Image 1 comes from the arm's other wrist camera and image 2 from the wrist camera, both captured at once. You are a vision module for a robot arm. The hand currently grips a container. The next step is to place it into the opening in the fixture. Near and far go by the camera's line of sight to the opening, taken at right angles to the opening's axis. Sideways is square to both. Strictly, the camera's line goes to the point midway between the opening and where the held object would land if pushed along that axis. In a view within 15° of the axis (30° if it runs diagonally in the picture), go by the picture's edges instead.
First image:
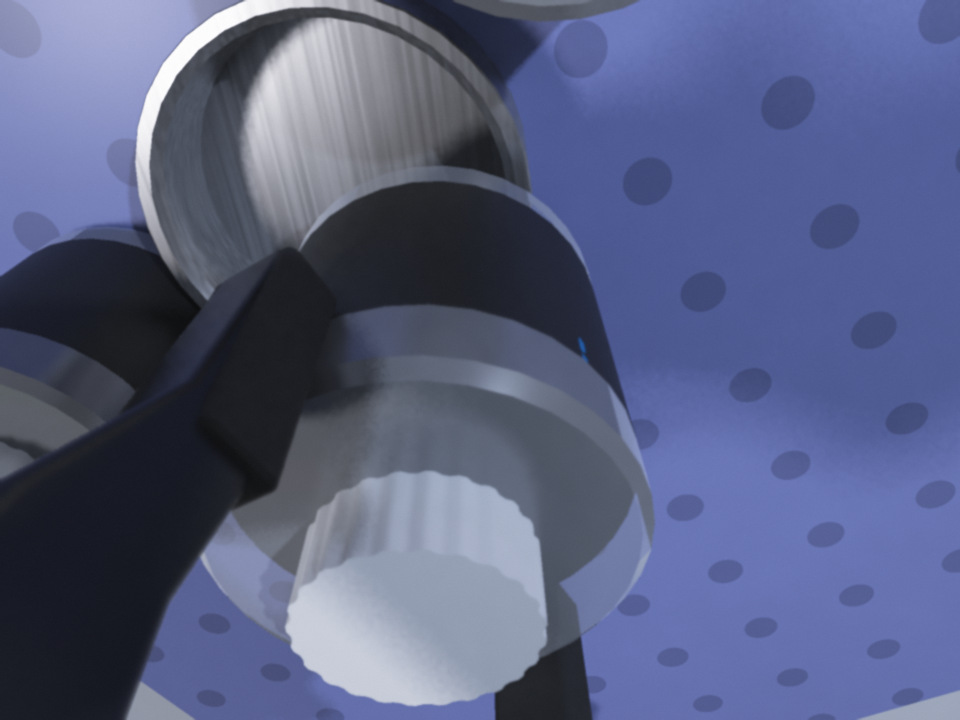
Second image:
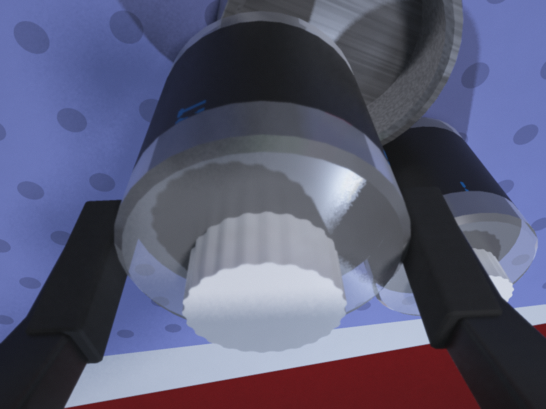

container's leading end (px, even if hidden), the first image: (442, 307)
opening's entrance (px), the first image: (335, 210)
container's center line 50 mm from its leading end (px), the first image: (429, 474)
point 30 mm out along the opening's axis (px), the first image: (300, 270)
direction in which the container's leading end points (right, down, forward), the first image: [-0.01, -0.57, 0.82]
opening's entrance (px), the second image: (339, 63)
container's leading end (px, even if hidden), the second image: (261, 108)
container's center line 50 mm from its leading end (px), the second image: (263, 213)
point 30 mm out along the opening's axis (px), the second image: (361, 108)
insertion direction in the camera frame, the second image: [-0.09, -0.68, 0.73]
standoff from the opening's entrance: 7.7 mm
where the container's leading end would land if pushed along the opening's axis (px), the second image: (260, 97)
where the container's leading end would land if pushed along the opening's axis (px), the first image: (444, 290)

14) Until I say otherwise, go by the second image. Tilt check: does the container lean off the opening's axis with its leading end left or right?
right

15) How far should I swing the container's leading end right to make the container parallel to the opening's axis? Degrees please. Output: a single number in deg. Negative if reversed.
-3

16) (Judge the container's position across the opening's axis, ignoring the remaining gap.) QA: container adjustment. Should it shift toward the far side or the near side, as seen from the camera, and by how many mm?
Near side, 2.5 mm

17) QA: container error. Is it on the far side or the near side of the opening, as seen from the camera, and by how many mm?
Far side, 2.5 mm

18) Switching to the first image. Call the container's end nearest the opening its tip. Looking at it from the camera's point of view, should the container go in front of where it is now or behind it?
front

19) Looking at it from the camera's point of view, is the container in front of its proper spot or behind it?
behind
